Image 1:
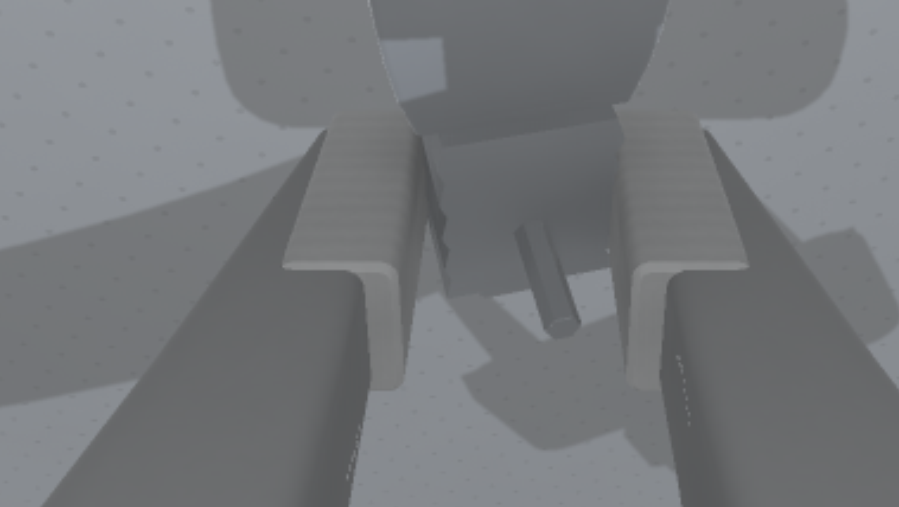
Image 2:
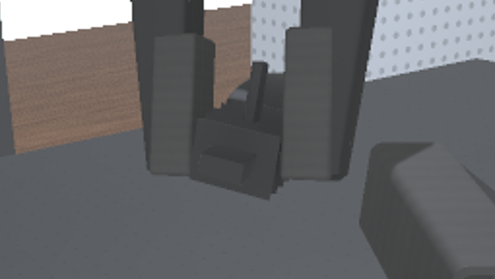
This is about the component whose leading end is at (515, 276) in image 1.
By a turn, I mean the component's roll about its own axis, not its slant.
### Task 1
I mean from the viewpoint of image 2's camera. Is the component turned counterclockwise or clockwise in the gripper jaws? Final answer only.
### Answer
clockwise
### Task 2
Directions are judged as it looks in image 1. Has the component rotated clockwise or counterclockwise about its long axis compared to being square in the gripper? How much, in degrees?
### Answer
13.4° counterclockwise
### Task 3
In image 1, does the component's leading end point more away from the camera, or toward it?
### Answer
away
